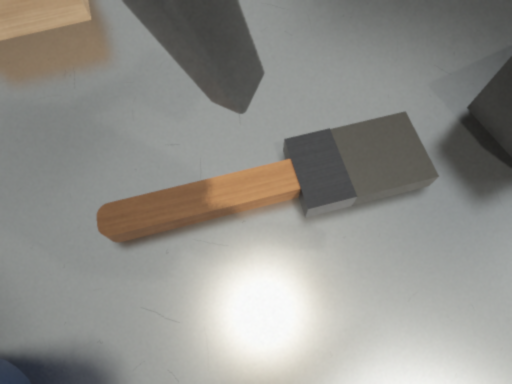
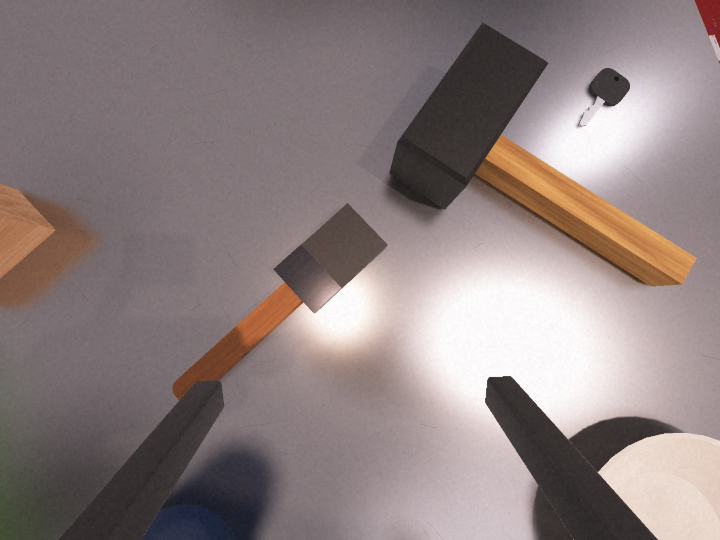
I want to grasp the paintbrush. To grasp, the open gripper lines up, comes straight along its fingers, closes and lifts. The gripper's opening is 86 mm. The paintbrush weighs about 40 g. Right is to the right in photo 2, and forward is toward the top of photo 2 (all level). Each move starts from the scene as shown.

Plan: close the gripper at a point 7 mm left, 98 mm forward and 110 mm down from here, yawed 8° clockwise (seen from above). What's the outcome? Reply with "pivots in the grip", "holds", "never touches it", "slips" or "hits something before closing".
slips

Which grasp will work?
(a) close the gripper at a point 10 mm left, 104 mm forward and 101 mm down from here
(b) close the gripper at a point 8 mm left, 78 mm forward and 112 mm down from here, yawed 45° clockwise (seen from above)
(b)

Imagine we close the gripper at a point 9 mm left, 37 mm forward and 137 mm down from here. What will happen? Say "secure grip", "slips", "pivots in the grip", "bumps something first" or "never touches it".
bumps something first

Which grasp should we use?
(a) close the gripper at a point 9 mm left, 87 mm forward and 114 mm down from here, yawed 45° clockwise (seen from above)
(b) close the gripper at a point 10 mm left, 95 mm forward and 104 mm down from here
(a)

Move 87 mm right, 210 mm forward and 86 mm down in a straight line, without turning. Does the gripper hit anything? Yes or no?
Yes
